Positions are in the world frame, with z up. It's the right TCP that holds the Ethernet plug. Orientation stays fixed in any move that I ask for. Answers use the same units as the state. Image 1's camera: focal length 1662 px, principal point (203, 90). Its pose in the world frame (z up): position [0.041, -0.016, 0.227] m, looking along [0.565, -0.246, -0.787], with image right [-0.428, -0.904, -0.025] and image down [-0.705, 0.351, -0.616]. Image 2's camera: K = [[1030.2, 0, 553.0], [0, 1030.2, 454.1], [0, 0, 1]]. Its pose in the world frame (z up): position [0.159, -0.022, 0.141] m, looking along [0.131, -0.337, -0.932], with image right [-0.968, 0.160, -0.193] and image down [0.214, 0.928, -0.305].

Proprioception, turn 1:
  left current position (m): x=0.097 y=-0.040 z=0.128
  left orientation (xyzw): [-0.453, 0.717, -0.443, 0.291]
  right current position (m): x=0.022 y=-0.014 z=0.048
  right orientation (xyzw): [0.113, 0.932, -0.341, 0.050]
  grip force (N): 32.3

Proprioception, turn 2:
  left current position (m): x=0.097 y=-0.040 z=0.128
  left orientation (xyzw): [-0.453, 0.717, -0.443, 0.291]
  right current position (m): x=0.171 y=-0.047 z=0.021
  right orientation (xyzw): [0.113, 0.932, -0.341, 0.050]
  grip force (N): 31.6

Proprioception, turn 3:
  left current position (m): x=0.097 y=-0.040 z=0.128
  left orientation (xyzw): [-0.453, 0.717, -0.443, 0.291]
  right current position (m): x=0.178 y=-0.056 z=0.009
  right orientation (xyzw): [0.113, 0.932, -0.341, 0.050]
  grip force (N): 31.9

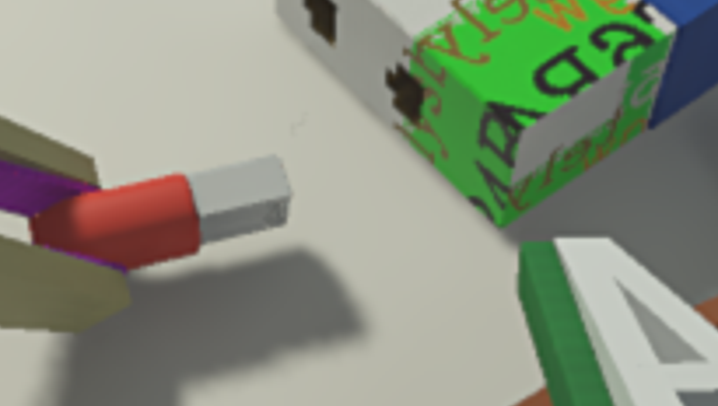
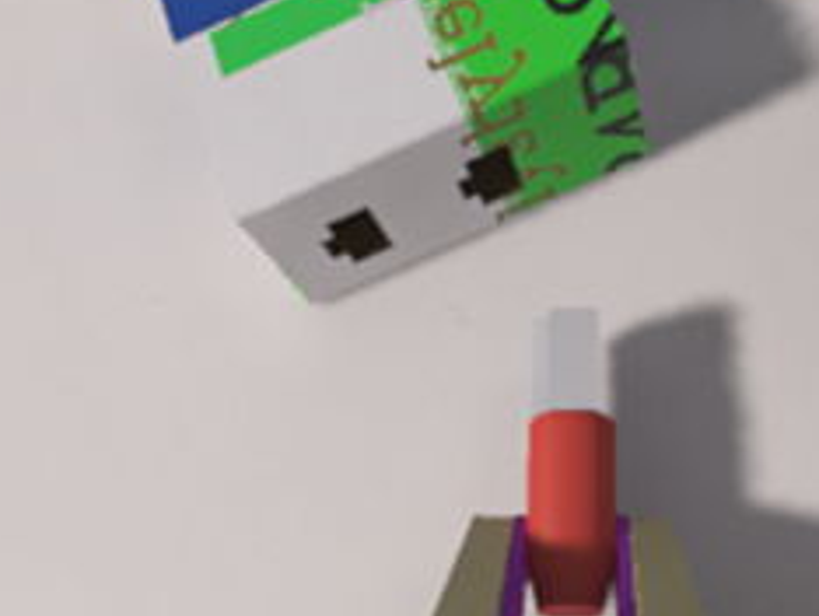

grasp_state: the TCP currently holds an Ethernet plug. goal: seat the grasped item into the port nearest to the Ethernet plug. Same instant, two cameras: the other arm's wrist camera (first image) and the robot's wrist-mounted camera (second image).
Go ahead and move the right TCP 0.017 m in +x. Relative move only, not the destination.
x=0.017 y=0.000 z=0.000

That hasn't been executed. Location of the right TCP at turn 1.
x=0.022 y=-0.014 z=0.048
